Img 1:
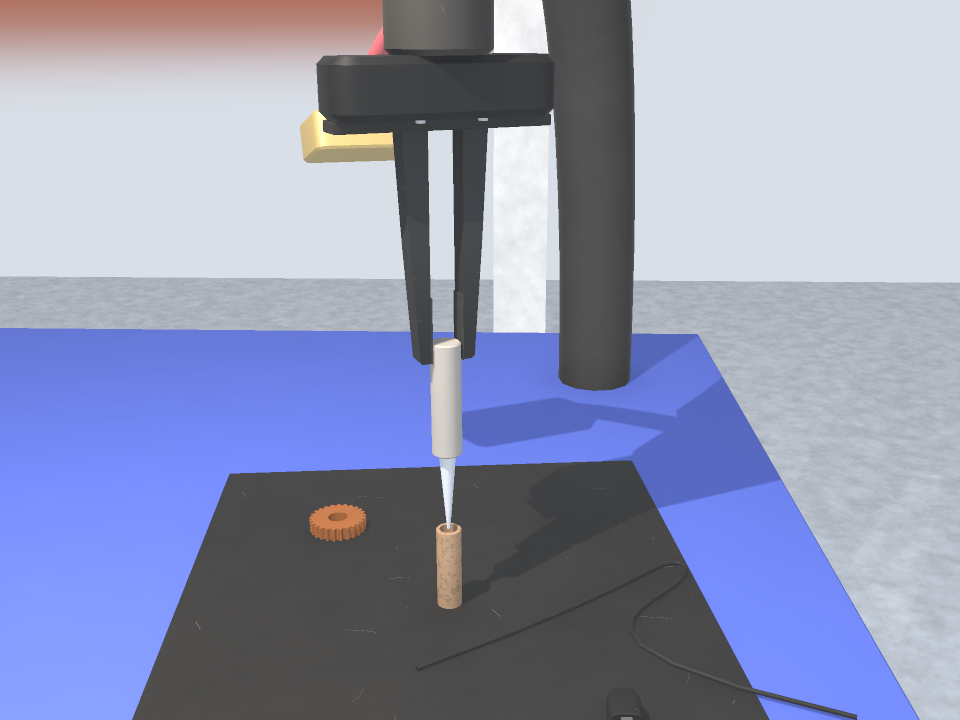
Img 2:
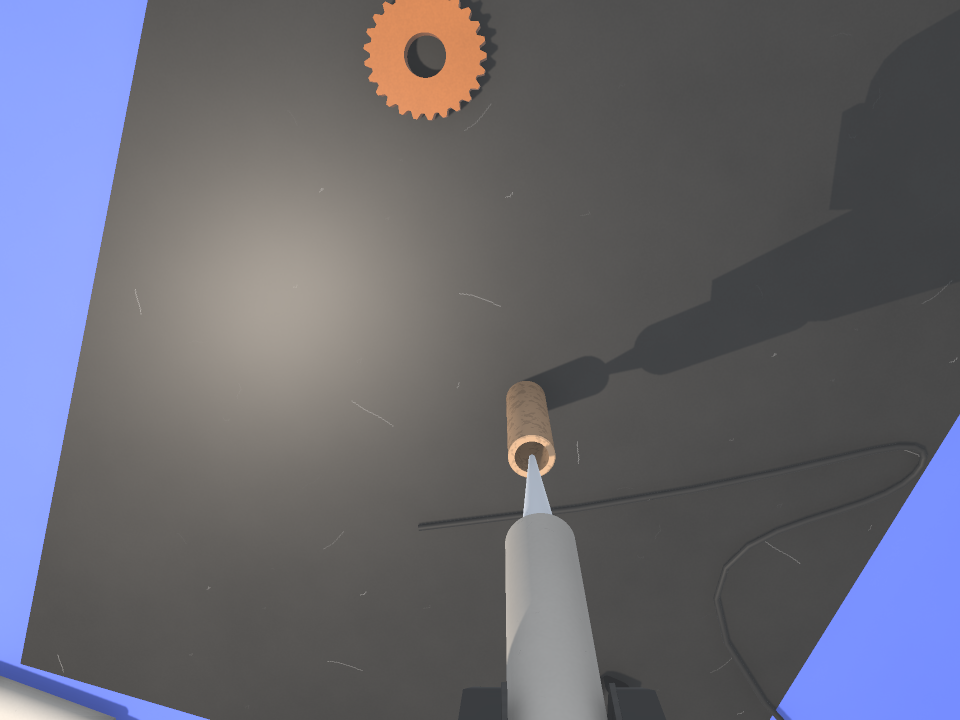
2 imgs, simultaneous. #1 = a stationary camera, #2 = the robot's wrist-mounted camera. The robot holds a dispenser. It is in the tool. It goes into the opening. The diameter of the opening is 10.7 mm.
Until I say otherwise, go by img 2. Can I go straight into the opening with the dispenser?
Yes. It's lined up and straight, so push it straight in.
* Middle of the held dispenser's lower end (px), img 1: (448, 528)
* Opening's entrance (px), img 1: (448, 528)
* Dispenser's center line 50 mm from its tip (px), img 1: (447, 449)
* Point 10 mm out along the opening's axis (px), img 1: (448, 512)
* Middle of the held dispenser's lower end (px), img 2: (532, 457)
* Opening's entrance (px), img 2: (531, 457)
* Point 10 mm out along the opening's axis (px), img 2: (533, 471)
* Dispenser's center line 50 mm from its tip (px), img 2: (540, 547)
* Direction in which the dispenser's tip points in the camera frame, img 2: [0.03, -0.31, 0.95]
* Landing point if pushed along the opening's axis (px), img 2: (532, 457)
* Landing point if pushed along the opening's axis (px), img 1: (448, 528)
